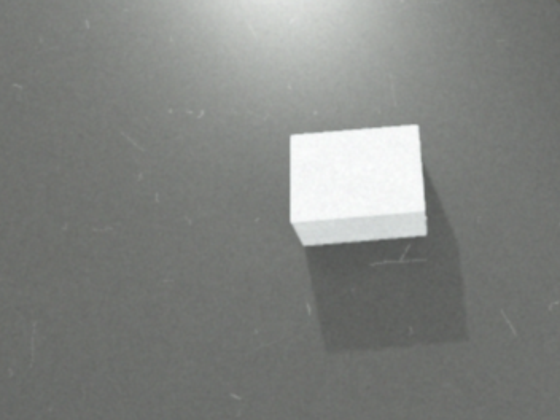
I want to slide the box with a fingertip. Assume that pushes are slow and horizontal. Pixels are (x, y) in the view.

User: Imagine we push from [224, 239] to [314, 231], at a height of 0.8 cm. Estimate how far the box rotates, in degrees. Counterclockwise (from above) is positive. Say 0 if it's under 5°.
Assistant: 15
